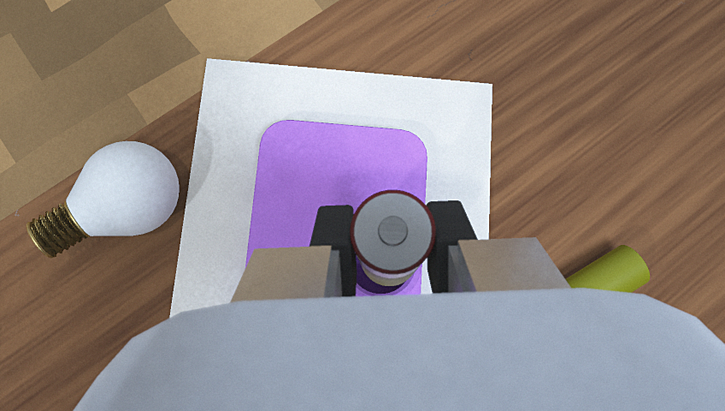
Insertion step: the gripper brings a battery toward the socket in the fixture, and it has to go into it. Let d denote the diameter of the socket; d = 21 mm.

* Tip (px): [389, 257]
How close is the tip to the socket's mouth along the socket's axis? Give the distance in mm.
Unclear from nearly end-on: roughly 0 to 20 mm. A look from the side would help.
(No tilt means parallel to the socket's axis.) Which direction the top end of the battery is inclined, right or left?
It is inclined to the left.
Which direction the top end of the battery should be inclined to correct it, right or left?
It should be inclined to the right.
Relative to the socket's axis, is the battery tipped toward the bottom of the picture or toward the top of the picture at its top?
Down
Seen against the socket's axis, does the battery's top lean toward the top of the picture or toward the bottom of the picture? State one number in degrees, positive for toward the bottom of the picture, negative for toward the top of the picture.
4
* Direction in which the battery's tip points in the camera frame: [0.03, 0.16, 0.99]
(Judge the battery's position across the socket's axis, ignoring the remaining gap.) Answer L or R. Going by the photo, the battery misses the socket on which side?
R
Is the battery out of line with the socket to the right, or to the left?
right
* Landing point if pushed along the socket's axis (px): [386, 261]
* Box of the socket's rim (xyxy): [348, 230, 412, 293]
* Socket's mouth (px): [380, 261]
